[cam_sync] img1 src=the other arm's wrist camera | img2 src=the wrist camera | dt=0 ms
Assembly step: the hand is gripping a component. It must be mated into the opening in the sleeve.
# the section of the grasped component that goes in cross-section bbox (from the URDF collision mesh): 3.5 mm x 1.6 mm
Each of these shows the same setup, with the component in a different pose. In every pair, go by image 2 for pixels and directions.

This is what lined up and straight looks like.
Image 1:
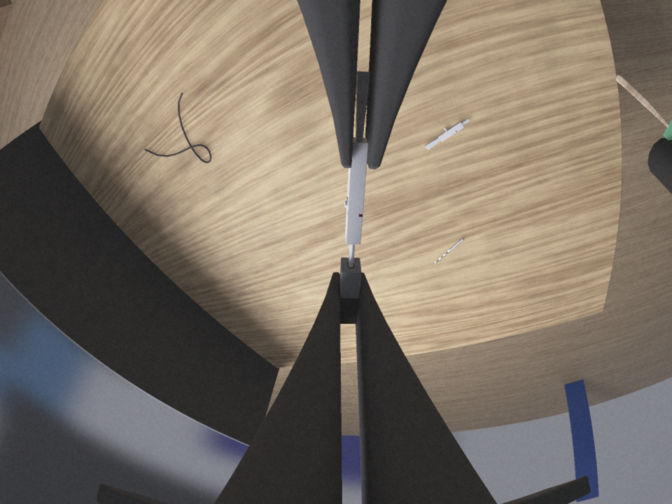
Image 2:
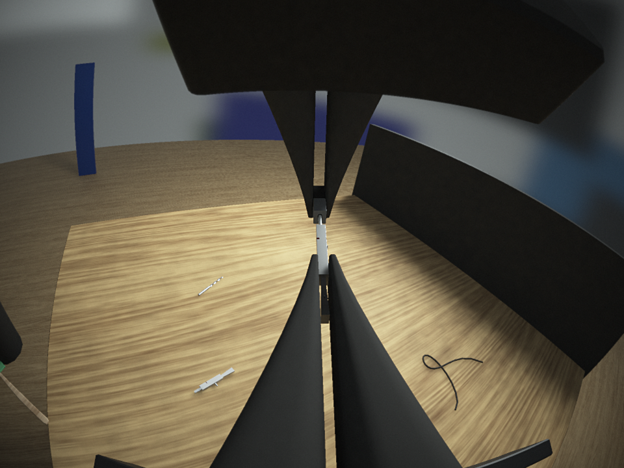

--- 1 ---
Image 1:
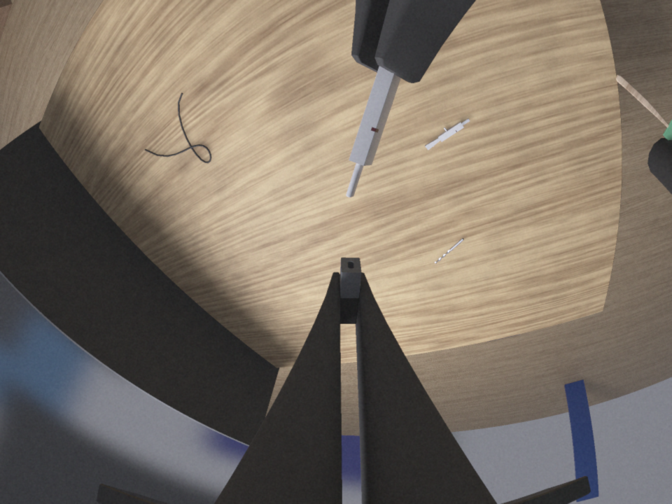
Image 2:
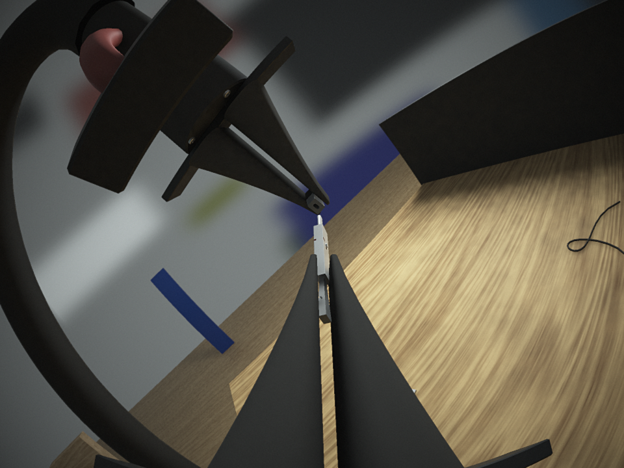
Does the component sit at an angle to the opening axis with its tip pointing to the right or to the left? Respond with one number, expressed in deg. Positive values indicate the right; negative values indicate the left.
+9
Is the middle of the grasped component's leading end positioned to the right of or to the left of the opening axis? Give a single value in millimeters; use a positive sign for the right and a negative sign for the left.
0.0
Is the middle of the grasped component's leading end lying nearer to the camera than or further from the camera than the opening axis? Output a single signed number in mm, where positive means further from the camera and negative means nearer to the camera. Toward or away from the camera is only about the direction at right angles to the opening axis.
-3.5
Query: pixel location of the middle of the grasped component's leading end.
[319, 217]
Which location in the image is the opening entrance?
[316, 206]
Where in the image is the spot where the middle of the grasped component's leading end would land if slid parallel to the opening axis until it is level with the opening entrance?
[314, 201]
